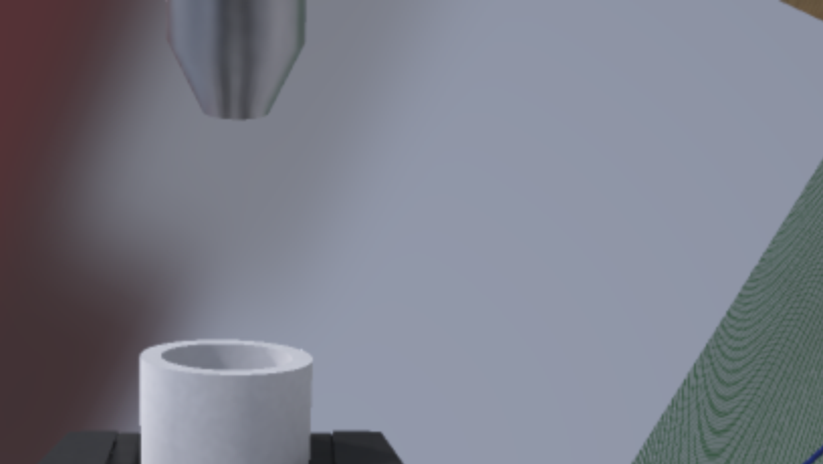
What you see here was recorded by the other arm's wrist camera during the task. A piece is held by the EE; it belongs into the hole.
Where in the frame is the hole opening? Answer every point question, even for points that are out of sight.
(226, 356)
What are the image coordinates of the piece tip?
(235, 111)
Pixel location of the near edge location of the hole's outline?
(226, 370)
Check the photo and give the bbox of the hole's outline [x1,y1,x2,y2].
[161, 343, 292, 370]
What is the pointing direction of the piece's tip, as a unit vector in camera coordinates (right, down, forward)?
[-0.03, 0.86, 0.50]
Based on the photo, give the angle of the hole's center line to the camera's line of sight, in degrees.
78°
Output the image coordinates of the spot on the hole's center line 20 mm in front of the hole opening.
(230, 111)
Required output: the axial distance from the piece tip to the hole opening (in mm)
20.2 mm
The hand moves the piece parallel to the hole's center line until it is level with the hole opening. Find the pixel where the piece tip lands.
(231, 382)
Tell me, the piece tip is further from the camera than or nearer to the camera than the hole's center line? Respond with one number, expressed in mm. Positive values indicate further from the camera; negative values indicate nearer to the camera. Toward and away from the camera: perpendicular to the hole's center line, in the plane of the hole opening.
-9.9
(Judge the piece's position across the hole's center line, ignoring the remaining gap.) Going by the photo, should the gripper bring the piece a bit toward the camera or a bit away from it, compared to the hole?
A bit away from the camera, 9.9 mm.
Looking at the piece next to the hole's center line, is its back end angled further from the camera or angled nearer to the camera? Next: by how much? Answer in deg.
Nearer, 12°
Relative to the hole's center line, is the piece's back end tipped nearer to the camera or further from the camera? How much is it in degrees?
Nearer, 12°
